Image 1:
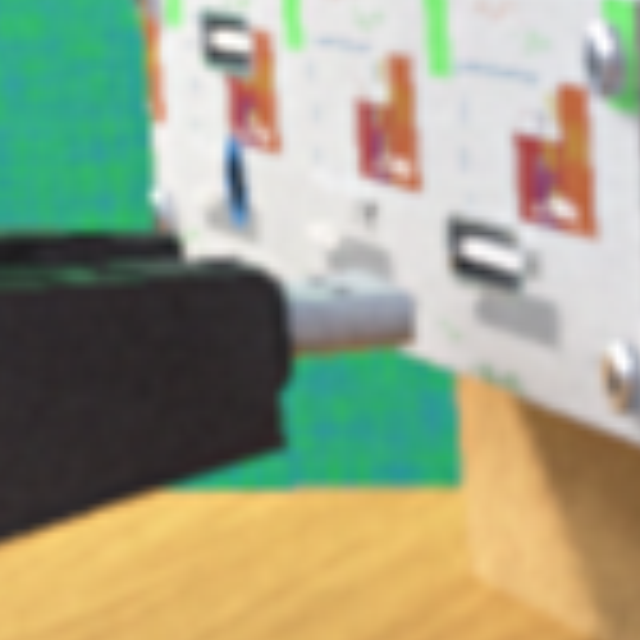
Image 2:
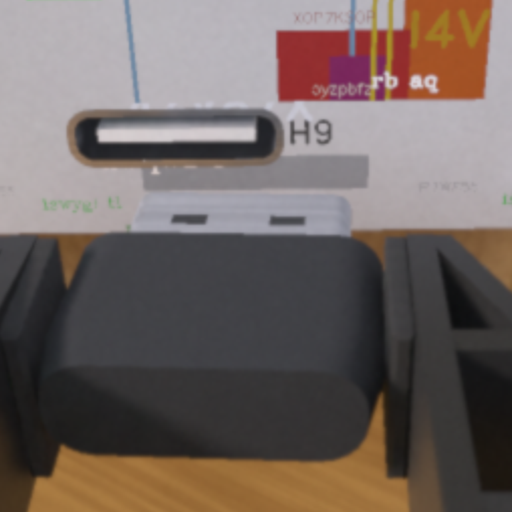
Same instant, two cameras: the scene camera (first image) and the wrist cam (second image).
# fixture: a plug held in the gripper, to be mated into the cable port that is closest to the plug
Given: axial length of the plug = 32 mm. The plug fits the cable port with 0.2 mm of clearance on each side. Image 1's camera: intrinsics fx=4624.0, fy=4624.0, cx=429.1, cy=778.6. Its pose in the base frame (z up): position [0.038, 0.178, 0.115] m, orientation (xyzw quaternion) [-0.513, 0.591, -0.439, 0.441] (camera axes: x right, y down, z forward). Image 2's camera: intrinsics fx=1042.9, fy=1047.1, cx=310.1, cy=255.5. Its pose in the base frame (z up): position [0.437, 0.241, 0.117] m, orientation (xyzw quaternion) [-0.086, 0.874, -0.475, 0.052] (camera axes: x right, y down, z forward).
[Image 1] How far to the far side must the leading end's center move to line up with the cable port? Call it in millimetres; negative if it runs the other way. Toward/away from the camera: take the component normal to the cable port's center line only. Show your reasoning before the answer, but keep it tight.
Image 1: leading end at (390, 307), cable port at (484, 256)
Image 2: leading end at (245, 213), cable port at (175, 138)
Let g be the gap along the axis, d the offset away from image 1's camera, and s the offset downward in image 1
s ≈ 3.9 mm
In image 1 it looks 9.1 mm out along the axis: 0.96 g + 0.29 d = 9.1
In image 2 it looks 8.8 mm across the axis (right is positive): -0.92 d + 0.39 s = 8.8
Solving: g = 11.9 mm, d = -7.9 mm
Answer: +7.9

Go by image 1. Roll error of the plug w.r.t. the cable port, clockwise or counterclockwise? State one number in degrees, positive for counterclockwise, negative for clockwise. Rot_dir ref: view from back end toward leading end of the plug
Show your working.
Across its leading end, its midline runs from (388, 280) to (392, 334)
Matched to the cable port, that would run from (388, 281) to (392, 334)
So it's rolled about 0°
Answer: 0

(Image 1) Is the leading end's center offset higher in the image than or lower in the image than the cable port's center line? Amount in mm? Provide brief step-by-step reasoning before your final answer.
Leading end at (390, 307), cable port at (484, 256)
Gap along the axis ≈ 11.9 mm
Pushed straight in, it lands at (512, 294)
Its miss has a component of 41.6 px toward the bottom of the picture
Scale that way ≈ 10.73 px/mm
Offset = 41.6 / 10.73 = 3.9 mm
Answer: lower, 3.9 mm

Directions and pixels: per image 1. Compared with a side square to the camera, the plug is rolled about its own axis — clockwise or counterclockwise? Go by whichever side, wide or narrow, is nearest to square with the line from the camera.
clockwise
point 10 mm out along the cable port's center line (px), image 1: (382, 266)
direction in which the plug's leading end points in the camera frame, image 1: [0.97, -0.11, 0.21]
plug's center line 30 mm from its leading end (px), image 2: (205, 401)
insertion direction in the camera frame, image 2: [-0.01, -0.54, 0.84]
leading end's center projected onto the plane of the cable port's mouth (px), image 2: (250, 160)

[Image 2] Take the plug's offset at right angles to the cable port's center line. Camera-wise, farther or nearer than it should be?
Farther

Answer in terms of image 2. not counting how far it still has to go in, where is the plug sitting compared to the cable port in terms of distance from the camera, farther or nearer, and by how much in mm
farther, 1.2 mm
